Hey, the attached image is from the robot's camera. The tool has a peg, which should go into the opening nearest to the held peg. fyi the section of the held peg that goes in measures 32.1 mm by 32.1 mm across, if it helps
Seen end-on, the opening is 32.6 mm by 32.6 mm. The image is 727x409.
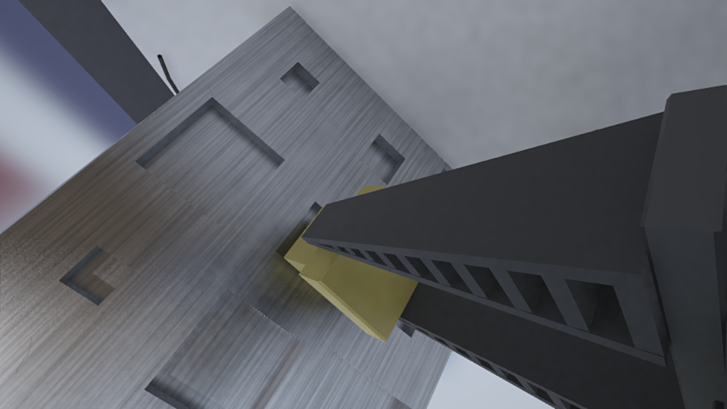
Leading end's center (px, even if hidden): [324, 250]
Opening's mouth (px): [320, 245]
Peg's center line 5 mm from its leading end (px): [330, 251]
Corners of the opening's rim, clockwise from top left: [315, 201], [360, 239], [326, 290], [275, 251]
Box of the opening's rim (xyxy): [275, 201, 360, 290]
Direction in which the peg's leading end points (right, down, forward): [-0.64, -0.01, 0.77]
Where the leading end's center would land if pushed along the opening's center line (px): [321, 250]
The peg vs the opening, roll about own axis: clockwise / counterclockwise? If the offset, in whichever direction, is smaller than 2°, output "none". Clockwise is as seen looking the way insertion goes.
none
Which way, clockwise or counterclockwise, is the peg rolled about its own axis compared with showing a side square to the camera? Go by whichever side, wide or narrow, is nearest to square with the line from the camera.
Clockwise
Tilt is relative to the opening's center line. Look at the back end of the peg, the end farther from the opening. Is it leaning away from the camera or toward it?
Away
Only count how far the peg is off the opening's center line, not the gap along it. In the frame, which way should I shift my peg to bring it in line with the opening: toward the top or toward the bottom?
top
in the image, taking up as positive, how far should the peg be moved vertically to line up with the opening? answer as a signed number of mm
+2.9 mm
